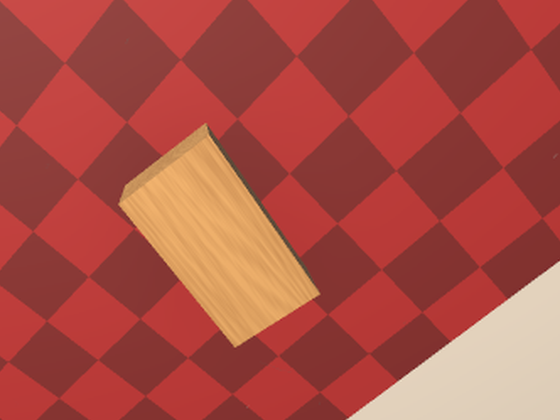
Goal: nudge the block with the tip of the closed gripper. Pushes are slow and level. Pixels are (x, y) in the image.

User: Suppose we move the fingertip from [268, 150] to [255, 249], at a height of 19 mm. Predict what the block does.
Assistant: It slides, and turns clockwise by about 20° (seen from above).
